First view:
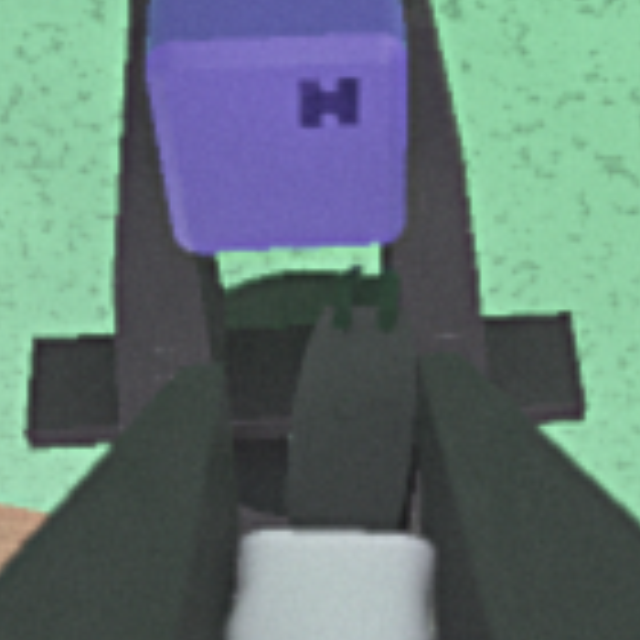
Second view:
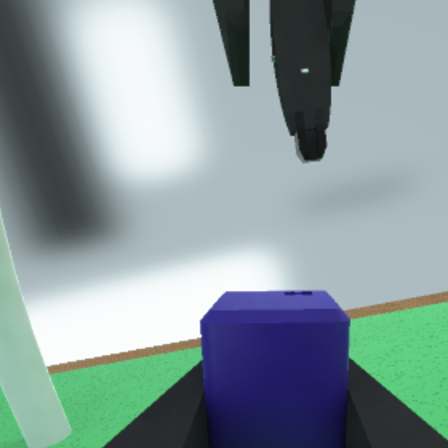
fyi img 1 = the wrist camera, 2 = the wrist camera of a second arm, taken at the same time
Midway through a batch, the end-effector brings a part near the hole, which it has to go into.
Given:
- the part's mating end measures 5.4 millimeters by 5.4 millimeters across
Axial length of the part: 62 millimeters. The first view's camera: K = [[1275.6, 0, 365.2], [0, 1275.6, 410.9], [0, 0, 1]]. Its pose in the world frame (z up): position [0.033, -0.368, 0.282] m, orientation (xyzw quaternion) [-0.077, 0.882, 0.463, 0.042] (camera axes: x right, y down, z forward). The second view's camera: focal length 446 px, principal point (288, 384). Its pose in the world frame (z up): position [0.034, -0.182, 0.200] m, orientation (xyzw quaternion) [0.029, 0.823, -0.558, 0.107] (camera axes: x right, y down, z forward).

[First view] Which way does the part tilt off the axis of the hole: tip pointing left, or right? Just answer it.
Right

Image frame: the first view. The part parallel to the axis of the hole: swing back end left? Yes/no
No

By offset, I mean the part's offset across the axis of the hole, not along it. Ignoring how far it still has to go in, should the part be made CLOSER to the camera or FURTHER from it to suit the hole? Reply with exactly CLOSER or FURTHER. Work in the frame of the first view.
FURTHER

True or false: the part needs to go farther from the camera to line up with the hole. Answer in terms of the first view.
True

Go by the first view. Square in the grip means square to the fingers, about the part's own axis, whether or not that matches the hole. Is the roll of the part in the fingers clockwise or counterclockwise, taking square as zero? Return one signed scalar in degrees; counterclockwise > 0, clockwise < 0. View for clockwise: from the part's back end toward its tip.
3.4

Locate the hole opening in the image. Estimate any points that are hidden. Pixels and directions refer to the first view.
(329, 103)

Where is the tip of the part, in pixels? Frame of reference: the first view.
(372, 279)

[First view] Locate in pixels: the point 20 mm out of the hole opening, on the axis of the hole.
(338, 244)

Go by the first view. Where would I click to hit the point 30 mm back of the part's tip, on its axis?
(342, 574)

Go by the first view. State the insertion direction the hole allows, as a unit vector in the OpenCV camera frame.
[-0.06, -0.80, 0.60]

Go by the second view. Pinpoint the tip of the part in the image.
(312, 161)

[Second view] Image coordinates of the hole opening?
(298, 293)

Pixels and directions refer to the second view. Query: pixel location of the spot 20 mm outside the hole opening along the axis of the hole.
(298, 192)

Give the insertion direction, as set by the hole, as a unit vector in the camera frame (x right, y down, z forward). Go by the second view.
[0.01, 0.95, 0.32]

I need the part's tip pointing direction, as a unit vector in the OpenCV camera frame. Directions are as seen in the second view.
[0.14, 0.93, 0.32]

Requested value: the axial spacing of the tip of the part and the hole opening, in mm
26 mm

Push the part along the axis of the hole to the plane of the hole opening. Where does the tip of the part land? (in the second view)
(311, 292)

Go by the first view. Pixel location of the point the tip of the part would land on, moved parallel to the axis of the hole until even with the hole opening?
(357, 93)
